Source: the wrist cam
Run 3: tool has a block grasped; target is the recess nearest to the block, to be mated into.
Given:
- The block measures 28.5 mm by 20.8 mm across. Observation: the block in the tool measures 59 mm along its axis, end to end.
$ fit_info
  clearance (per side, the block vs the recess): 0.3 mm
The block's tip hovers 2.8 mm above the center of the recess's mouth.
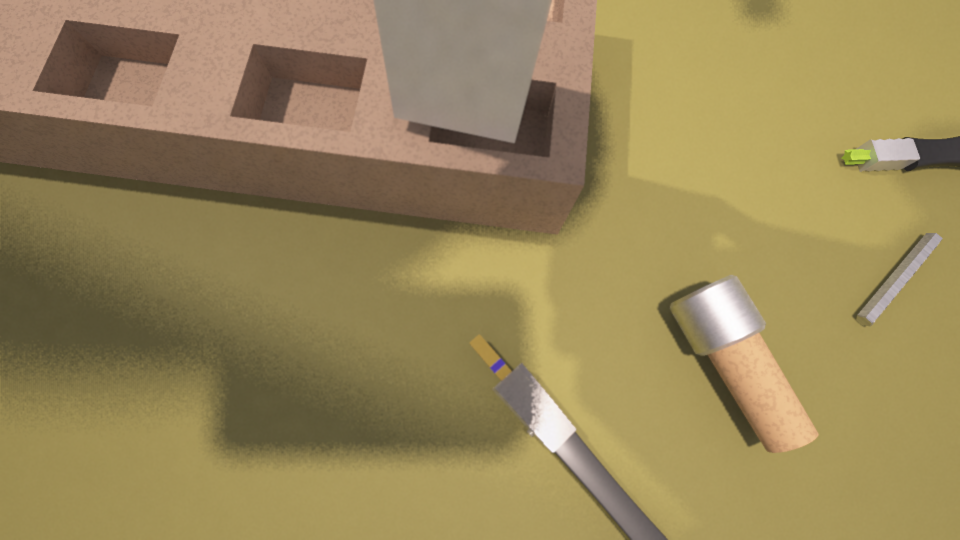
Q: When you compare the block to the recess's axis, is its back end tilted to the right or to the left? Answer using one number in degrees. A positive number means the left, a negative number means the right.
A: -2.1
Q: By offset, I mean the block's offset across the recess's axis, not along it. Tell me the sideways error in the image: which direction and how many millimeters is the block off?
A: Left, 8 mm
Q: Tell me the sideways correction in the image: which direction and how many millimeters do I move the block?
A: Right, 8 mm
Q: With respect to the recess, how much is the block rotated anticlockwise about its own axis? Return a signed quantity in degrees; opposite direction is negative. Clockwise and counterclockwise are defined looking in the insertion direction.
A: -3.8
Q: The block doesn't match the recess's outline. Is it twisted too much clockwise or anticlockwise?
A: clockwise
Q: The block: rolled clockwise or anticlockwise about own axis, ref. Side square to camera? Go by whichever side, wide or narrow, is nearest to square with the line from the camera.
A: clockwise
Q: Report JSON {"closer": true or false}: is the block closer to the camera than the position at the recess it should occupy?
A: {"closer": false}
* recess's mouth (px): x=494, y=111
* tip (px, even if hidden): x=463, y=95
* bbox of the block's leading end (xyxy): [398, 51, 524, 141]
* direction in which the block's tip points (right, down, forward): [-0.07, 0.27, 0.96]
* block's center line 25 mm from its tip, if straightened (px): x=463, y=9
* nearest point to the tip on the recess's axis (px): x=494, y=104
